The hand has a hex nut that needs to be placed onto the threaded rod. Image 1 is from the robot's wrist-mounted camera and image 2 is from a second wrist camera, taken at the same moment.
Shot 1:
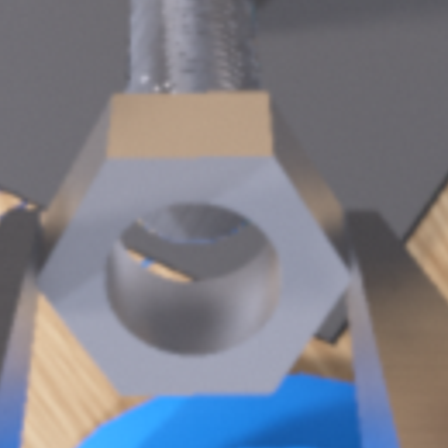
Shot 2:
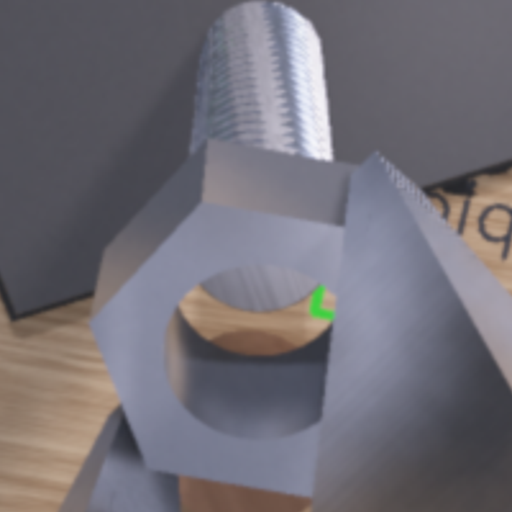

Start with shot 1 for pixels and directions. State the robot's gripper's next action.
It's lined up and straight, so push it straight on.
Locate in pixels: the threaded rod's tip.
[193, 180]
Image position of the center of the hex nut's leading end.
[193, 210]
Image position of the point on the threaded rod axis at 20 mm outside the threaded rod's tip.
[194, 260]
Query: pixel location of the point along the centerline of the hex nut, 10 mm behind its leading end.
[193, 250]
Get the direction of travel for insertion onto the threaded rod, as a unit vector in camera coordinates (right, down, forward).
[-0.04, -0.53, 0.85]
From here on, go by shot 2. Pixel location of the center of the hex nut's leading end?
[259, 276]
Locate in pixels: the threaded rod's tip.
[259, 244]
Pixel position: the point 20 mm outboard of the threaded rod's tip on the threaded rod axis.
[259, 329]
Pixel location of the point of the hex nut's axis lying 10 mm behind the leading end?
[259, 319]
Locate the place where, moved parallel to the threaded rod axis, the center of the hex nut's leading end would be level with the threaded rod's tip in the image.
[260, 244]
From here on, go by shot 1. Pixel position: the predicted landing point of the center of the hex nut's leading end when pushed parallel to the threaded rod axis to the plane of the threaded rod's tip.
[193, 180]
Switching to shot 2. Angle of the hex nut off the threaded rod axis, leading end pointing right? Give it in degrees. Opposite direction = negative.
0
